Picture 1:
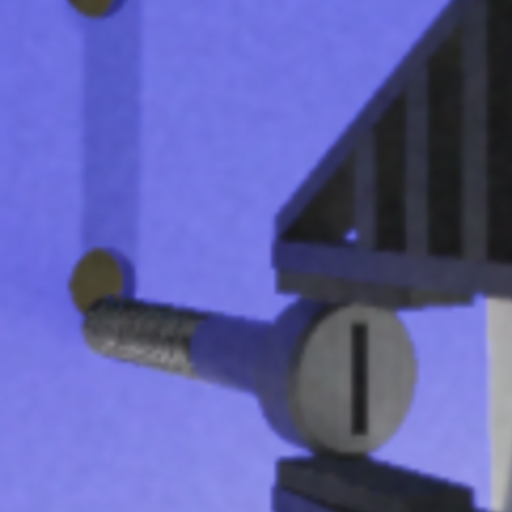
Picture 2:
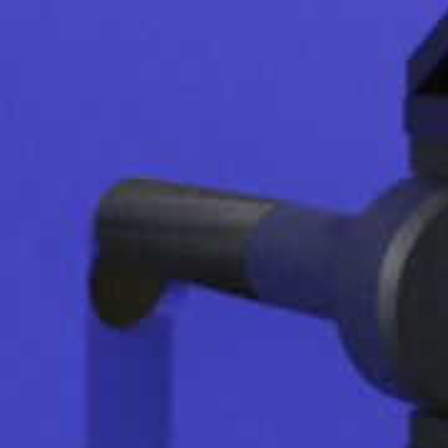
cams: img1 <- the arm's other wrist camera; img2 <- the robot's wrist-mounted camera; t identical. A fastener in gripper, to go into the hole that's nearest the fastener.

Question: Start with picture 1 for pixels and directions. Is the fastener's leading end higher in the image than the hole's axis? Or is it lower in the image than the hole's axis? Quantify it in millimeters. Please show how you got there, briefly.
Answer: Leading end at (108, 326), hole at (103, 284)
Gap along the axis ≈ 0.1 mm
Pushed straight in, it lands at (108, 326)
Its miss has a component of 40.0 px down in the image
Scale that way ≈ 10.88 px/mm
Offset = 40.0 / 10.88 = 3.7 mm
So: 3.7 mm lower

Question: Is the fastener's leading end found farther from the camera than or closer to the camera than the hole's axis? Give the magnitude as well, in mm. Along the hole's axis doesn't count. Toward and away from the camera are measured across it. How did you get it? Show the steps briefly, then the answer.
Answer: Picture 1: leading end at (108, 326), hole at (103, 284)
Picture 2: leading end at (133, 220), hole at (139, 280)
Let g be the gap along the axis, d the offset away from picture 1's camera, and s the offset downward in picture 1
s ≈ 3.7 mm
In picture 1 it looks 1.1 mm out along the axis: 0.43 g + 0.9 d - 0.03 s = 1.1
In picture 2 it looks -1.5 mm out along the axis: 0.43 g - 0.9 d - 0.1 s = -1.5
Solving: g = 0.1 mm, d = 1.3 mm
So: 1.3 mm farther

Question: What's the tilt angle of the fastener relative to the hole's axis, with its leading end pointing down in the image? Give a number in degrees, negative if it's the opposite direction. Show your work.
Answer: Leading end at (108, 326)
30 mm back along its center line: (282, 362)
If it were straight, that would be at (282, 362)
The difference has a component of 0.0 px up in the image
At about 13.52 px/mm, that's 0.0 / 13.52 = 0.0 mm
Its rear end leans asin(0.0 / 30) = 0° that way
So: 0
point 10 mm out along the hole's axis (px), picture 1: (152, 292)
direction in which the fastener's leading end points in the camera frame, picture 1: [-0.57, 0.00, 0.82]
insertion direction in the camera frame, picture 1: [-0.57, 0.00, 0.82]
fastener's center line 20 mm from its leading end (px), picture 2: (284, 253)
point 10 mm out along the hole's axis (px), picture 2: (209, 300)
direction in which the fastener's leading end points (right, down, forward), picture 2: [-0.57, 0.00, 0.82]
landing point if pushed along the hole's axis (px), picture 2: (132, 220)

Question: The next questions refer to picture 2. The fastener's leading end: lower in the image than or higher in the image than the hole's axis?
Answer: higher

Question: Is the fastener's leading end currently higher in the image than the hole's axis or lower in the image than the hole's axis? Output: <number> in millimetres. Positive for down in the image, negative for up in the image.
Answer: -3.6

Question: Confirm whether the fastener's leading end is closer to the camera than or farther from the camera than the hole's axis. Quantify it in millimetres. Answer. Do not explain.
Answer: 1.6 mm closer

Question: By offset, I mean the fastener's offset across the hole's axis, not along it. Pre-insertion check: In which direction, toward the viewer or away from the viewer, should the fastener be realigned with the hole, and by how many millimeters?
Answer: Away from the viewer, 1.6 mm
